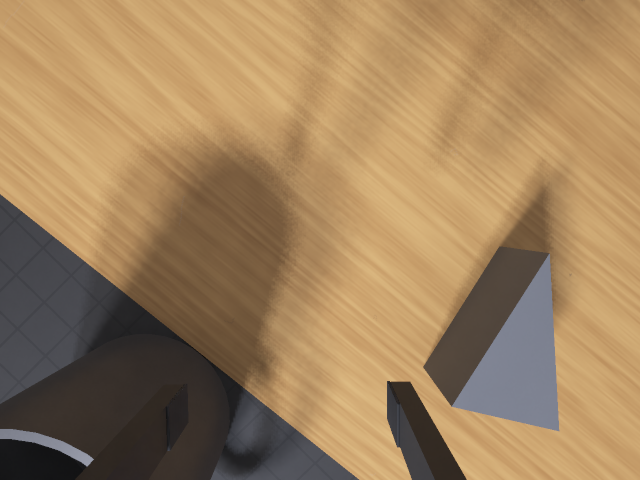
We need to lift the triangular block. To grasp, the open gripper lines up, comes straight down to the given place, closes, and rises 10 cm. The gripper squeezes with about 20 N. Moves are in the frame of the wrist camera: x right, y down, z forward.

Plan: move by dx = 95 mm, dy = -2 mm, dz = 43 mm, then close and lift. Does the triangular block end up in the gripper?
Yes
